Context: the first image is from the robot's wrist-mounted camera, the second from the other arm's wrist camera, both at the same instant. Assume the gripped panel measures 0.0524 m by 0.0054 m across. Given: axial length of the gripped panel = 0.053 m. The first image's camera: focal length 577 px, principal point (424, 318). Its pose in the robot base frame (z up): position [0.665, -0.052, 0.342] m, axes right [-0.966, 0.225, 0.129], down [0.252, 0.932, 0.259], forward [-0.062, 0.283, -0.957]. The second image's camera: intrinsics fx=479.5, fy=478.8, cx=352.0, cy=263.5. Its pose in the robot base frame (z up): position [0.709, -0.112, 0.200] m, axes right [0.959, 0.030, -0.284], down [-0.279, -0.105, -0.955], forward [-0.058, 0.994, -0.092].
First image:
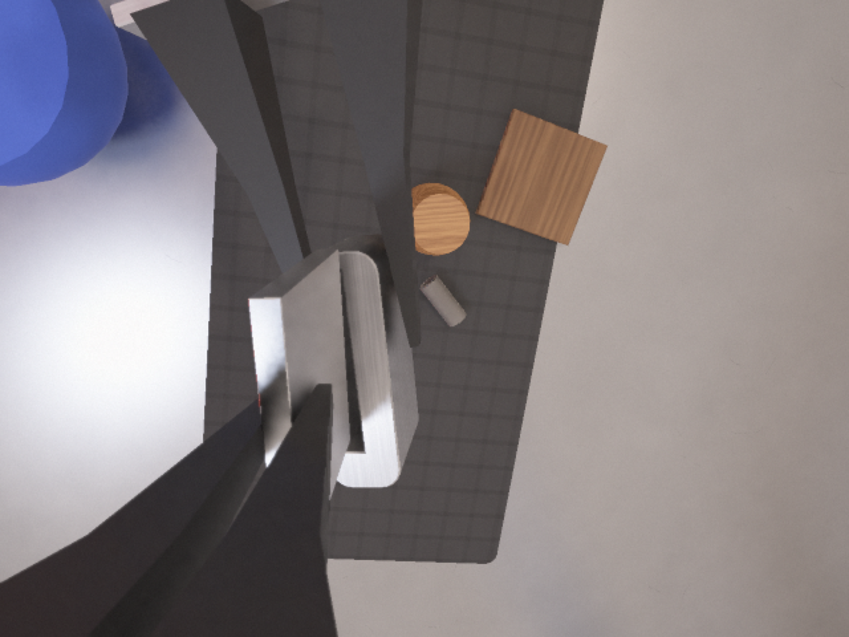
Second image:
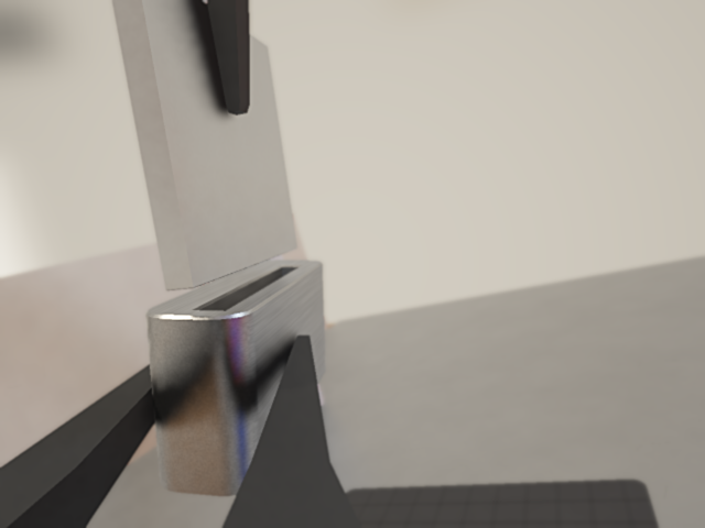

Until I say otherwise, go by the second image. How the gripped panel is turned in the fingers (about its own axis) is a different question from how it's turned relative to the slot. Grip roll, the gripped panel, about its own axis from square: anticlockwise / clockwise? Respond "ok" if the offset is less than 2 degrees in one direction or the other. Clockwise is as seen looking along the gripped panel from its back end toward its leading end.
ok

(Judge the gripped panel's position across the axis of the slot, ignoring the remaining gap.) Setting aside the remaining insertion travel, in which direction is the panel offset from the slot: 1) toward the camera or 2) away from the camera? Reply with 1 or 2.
1

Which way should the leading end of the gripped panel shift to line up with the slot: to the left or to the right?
right

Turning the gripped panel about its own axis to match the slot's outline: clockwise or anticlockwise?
anticlockwise

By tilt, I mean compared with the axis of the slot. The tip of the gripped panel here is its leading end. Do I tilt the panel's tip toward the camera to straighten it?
No.

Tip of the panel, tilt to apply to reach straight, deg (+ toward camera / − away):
-2°

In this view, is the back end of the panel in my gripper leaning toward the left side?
Yes

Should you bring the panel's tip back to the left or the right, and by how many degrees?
The left, 6°
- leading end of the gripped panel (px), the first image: (334, 348)
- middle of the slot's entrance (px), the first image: (342, 365)
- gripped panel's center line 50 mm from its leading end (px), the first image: (283, 436)
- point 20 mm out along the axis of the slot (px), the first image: (319, 394)
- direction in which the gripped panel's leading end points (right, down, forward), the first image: [0.03, -0.27, 0.96]
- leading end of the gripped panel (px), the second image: (247, 265)
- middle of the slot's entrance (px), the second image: (259, 282)
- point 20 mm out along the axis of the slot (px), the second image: (255, 197)
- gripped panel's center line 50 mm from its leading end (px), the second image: (208, 29)
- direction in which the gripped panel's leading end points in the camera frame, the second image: [0.13, 0.98, 0.13]
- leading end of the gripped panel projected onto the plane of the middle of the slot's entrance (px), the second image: (248, 288)
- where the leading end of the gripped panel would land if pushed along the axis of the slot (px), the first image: (340, 342)
